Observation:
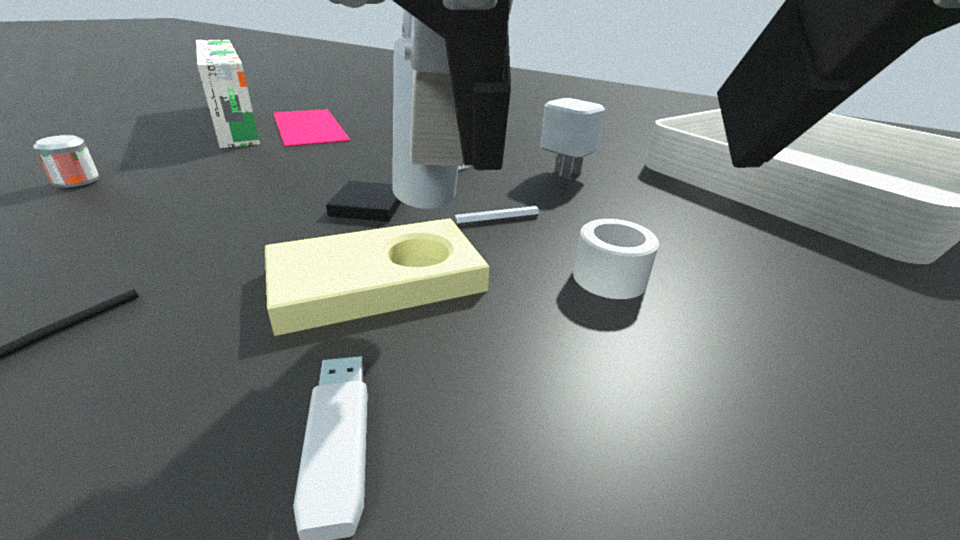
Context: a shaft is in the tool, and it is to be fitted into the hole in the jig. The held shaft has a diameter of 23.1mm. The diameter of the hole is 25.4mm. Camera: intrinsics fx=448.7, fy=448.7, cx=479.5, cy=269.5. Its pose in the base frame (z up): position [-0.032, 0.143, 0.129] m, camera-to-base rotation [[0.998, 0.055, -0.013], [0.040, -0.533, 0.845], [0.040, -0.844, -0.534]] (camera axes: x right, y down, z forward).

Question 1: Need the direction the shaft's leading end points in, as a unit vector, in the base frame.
[-0.11, 0.21, -0.97]
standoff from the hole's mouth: 30 mm

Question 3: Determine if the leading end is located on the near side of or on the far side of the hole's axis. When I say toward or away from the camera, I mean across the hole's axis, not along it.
near side

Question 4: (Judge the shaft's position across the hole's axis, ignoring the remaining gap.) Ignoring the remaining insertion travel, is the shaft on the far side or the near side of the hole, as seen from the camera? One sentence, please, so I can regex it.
It is on the near side.
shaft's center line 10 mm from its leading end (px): (425, 165)
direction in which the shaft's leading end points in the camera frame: [-0.14, 0.70, 0.70]

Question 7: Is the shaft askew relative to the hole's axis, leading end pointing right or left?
left

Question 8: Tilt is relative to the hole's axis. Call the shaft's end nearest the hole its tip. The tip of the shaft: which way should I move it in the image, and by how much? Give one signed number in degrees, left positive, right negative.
-4°
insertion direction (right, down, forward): [-0.04, 0.84, 0.53]
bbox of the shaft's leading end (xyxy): [392, 171, 455, 208]
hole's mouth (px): (418, 248)

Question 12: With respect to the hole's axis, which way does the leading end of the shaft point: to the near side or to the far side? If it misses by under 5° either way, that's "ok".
far side

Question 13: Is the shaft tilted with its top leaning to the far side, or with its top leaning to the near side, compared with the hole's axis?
near side

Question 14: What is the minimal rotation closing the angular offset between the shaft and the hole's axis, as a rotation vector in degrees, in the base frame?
[-12, -7, 0]

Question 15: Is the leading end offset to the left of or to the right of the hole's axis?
right

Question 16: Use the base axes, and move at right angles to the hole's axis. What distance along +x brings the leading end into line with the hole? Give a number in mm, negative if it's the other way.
-4
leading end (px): (424, 189)
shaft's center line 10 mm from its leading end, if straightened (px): (423, 162)
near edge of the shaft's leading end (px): (424, 208)

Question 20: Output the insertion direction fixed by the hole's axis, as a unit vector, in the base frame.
[0.00, 0.00, -1.00]
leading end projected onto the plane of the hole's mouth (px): (426, 258)
